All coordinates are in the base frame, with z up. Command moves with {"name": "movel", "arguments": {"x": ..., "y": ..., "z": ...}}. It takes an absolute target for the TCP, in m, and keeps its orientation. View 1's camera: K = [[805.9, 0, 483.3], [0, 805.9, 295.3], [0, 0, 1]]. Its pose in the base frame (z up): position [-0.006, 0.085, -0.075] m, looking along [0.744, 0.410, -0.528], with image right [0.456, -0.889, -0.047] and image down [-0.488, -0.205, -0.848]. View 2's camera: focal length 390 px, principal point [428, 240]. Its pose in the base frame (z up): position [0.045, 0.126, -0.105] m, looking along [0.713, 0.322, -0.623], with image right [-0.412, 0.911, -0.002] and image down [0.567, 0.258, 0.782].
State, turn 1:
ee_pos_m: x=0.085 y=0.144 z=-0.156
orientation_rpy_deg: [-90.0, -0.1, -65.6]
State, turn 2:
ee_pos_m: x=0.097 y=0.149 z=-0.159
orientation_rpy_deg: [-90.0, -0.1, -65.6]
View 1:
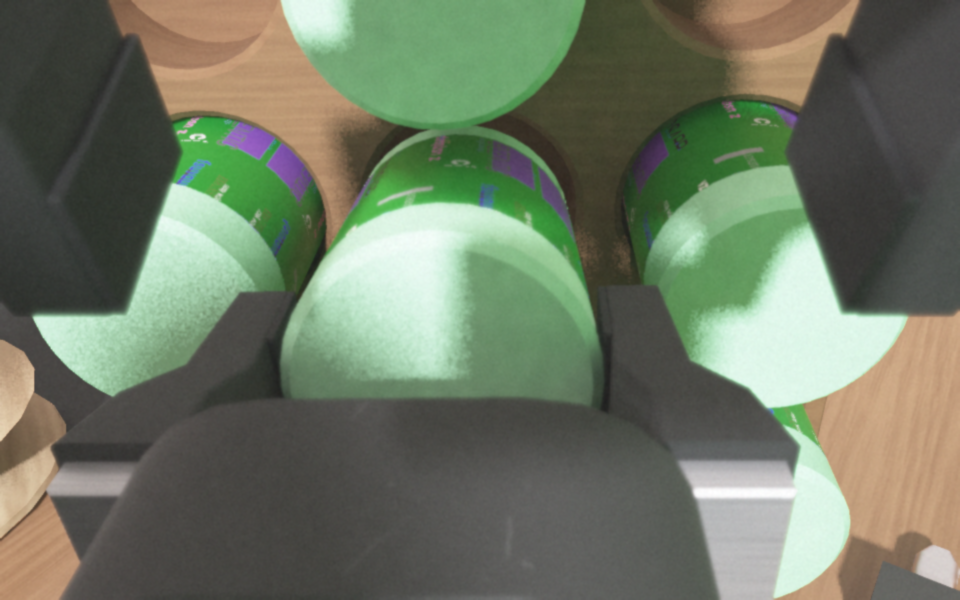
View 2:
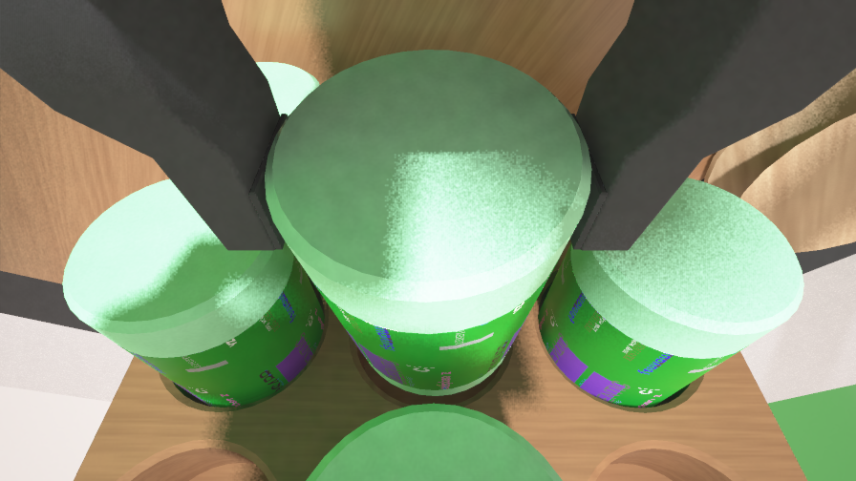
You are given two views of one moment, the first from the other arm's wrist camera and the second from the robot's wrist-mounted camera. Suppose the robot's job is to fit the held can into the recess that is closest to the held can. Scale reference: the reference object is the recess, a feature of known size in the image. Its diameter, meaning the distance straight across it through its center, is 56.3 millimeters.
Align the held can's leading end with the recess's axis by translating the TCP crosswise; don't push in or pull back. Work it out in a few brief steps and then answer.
Now at x=0.097 y=0.149 z=-0.159
Move by x=0.000 y=-0.001 z=-0.002
x: 0.097 + 0.000 = 0.097
y: 0.149 - 0.001 = 0.148
z: -0.159 - 0.002 = -0.161
So: {"name": "movel", "arguments": {"x": 0.097, "y": 0.148, "z": -0.161}}
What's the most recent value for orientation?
[-90.0, -0.1, -65.6]
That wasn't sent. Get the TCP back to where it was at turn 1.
{"name": "movel", "arguments": {"x": 0.085, "y": 0.144, "z": -0.156}}
